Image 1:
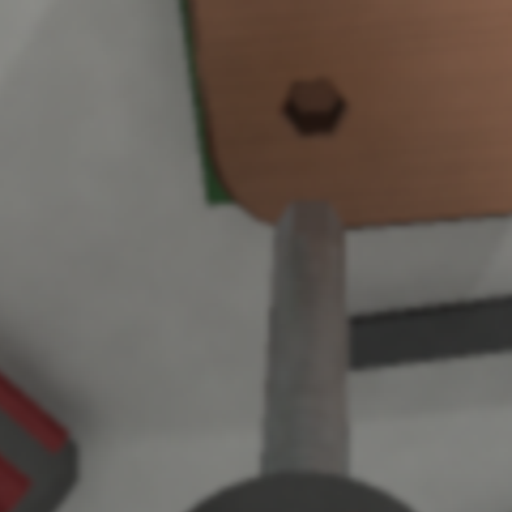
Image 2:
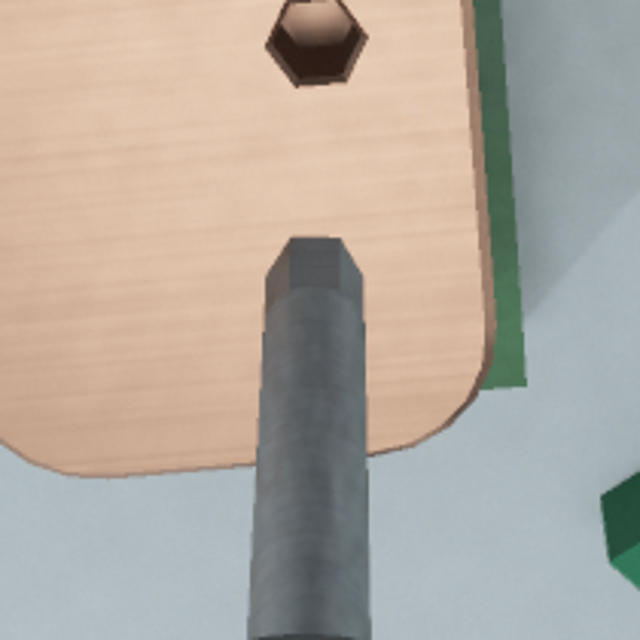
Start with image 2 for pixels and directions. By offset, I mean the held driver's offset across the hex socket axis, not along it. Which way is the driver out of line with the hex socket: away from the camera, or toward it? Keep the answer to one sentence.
It is out of line away from the camera.
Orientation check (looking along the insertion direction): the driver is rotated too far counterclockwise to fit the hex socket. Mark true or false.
False
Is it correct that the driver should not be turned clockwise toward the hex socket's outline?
Yes
